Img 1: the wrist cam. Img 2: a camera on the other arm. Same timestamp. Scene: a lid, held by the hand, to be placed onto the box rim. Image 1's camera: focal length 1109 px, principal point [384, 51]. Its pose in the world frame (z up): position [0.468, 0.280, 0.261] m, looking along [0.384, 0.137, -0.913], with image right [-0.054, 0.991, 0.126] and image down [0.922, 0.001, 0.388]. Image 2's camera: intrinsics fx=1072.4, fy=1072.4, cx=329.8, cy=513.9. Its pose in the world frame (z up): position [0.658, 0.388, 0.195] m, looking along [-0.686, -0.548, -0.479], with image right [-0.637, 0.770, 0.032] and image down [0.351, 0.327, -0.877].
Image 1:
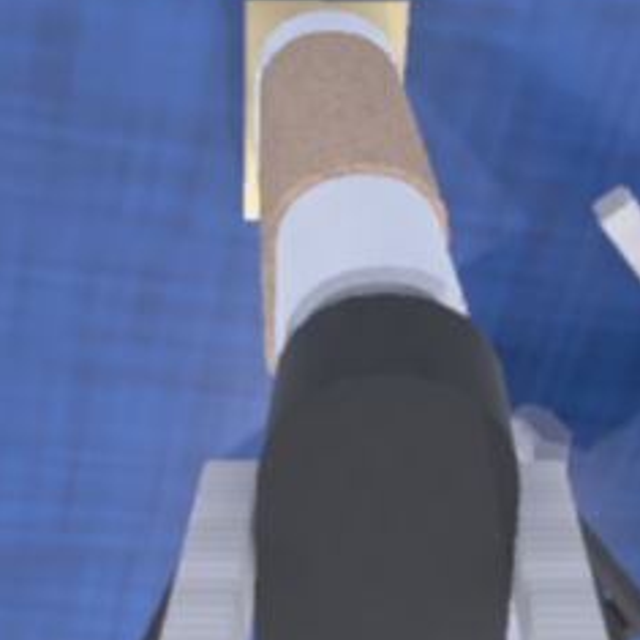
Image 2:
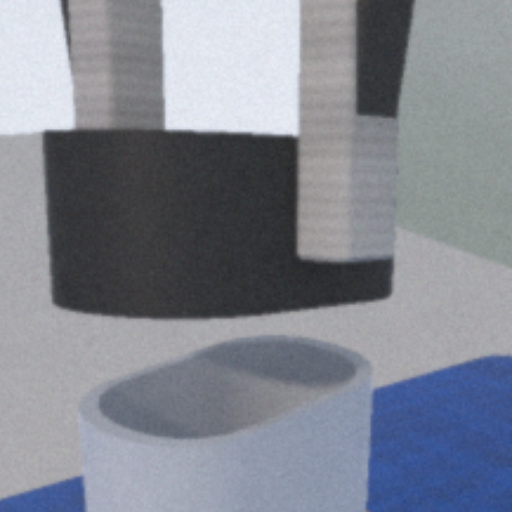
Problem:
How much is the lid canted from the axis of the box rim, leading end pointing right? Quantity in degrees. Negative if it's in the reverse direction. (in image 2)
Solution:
0

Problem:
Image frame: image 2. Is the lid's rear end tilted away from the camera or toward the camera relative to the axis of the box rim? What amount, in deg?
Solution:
11° away

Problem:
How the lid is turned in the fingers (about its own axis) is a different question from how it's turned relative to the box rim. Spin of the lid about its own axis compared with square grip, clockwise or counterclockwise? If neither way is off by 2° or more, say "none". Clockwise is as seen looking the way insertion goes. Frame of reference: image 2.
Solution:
Clockwise
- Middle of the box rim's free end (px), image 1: [373, 398]
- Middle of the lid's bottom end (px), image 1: [384, 459]
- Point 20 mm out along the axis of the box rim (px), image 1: [393, 514]
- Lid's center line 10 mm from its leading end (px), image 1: [384, 511]
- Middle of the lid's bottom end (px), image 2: [232, 298]
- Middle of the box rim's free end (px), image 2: [233, 384]
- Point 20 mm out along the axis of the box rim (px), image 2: [231, 225]
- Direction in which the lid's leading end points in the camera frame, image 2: [-0.02, 0.95, 0.30]
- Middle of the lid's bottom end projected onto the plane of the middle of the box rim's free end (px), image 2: [233, 384]
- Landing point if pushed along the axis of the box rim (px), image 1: [373, 398]
